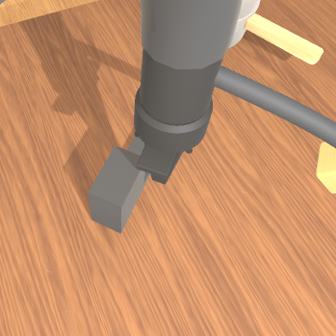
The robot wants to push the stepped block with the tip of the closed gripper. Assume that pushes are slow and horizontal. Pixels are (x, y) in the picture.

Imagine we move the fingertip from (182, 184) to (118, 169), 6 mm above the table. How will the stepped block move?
It slides, and turns counterclockwise by about 35° (seen from above).
